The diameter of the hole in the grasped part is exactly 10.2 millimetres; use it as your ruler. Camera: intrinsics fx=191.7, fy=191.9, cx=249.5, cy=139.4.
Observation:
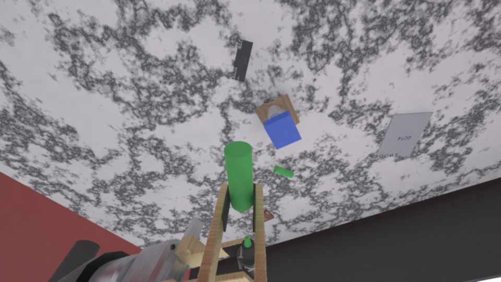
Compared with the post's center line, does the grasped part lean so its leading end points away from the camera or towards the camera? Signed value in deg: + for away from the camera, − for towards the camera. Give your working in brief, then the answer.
Leading end at x=242, y=202
30 mm back along its center line: x=239, y=164
If it were straight, that would be at x=235, y=160
The difference has a component of 4.3 px towards the camera
At about 1.0 px/mm, that's 4.3 / 1.0 = 4.3 mm
Its rear end leans asin(4.3 / 30) = 8° that way, so its leading end points away from the camera
=> 8
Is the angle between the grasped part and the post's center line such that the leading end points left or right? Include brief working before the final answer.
Leading end at x=242, y=202
30 mm back along its center line: x=239, y=164
If it were straight, that would be at x=235, y=160
The difference has a component of 2.6 px right
At about 1.88 px/mm, that's 2.6 / 1.88 = 1.4 mm
Its rear end leans asin(1.4 / 30) = 3° that way, so its leading end points left
=> Left
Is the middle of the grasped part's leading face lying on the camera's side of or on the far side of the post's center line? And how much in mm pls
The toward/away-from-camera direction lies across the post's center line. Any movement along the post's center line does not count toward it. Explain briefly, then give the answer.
Leading end at x=242, y=202, post at x=246, y=237
Gap along the axis ≈ 22.8 mm
Pushed straight on, it lands at x=246, y=228
Its miss has a component of 9.3 px away from the camera
Scale that way ≈ 1.33 px/mm
Offset = 9.3 / 1.33 = 7.0 mm
=> Far side, 7.0 mm
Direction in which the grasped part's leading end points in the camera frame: [0.03, 0.83, 0.56]
